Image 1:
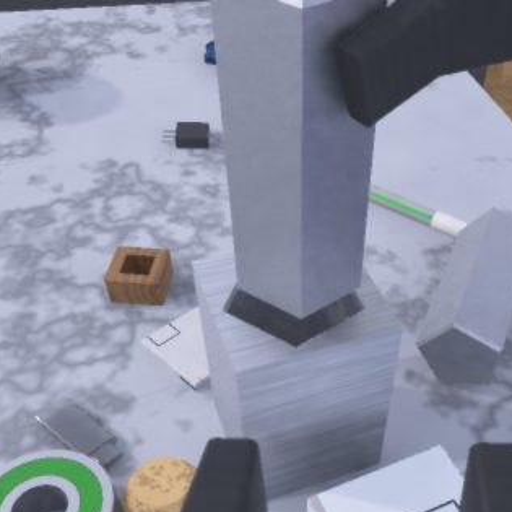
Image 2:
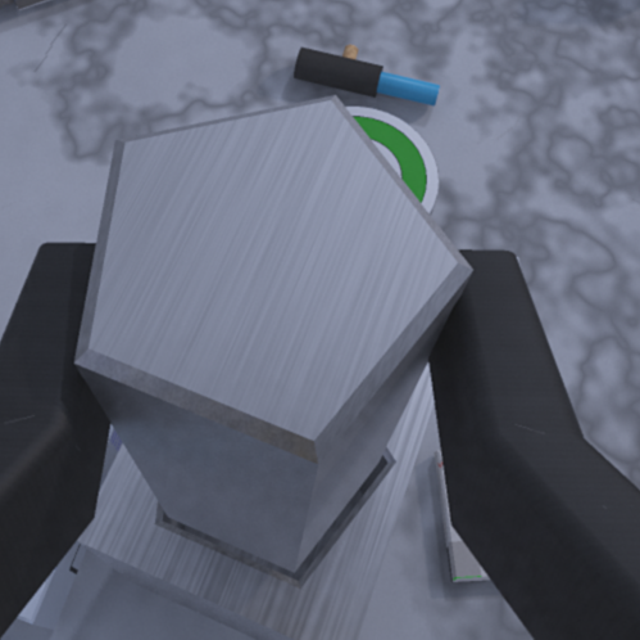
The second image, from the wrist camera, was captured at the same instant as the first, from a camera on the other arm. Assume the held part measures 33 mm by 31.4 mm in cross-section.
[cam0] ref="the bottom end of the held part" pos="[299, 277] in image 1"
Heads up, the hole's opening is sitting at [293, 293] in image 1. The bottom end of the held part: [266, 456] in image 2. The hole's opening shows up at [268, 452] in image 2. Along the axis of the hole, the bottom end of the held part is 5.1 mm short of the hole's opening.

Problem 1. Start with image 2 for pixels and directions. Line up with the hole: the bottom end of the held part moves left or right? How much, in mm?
0 mm
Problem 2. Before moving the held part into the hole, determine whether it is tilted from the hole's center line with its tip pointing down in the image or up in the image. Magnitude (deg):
0 degrees
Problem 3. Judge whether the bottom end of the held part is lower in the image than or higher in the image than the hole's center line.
lower
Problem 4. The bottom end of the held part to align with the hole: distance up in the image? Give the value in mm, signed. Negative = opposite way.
2
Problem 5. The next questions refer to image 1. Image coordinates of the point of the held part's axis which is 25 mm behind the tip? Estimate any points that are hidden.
[299, 200]
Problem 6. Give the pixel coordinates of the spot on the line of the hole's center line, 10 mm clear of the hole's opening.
[293, 266]
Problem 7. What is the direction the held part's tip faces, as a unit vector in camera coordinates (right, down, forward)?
[-0.07, 0.63, 0.77]
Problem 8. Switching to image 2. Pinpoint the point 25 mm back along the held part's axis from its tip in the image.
[265, 414]
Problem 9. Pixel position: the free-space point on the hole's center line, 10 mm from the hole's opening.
[268, 437]
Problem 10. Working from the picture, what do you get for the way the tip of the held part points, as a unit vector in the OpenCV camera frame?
[-0.01, 0.49, 0.87]
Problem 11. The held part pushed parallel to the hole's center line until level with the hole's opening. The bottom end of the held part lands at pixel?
[266, 463]
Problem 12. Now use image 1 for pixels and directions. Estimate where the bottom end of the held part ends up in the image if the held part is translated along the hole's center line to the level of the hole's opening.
[299, 291]
